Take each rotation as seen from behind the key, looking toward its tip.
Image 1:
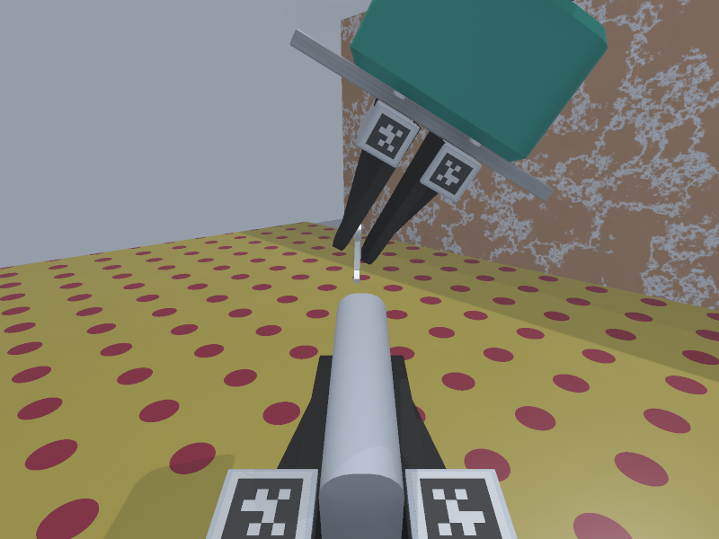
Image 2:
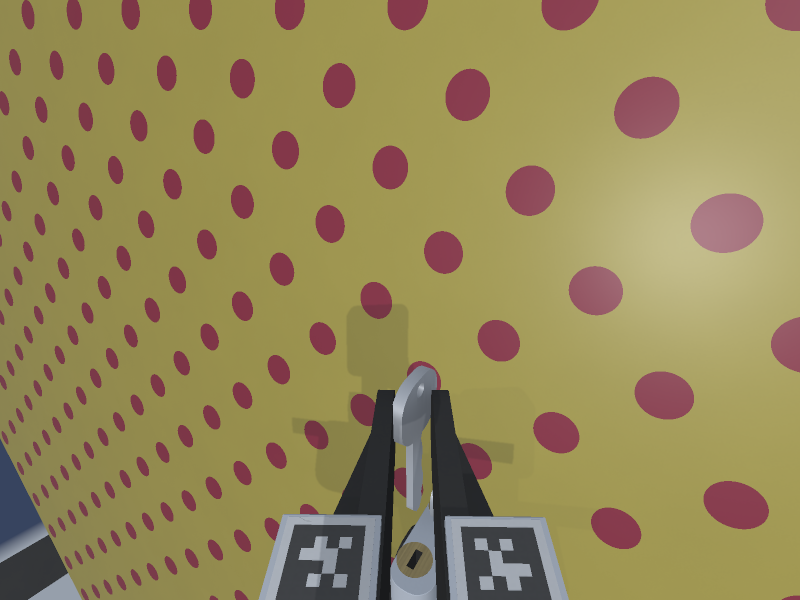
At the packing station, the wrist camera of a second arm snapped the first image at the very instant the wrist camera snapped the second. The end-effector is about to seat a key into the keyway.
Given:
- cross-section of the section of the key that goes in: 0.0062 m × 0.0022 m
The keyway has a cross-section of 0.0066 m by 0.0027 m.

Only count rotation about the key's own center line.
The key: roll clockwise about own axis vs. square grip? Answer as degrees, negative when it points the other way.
29.5
